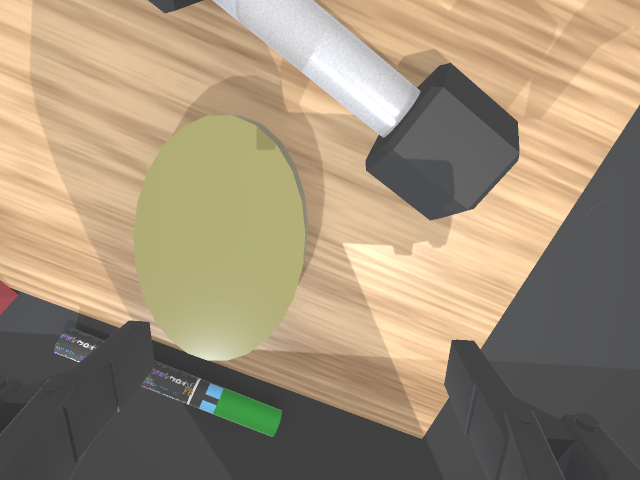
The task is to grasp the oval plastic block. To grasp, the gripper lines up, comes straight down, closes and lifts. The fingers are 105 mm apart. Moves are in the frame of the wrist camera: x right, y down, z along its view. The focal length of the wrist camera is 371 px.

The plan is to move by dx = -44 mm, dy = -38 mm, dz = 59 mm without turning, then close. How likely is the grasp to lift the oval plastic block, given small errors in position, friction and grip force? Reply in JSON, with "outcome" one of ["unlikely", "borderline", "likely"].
{"outcome": "borderline"}
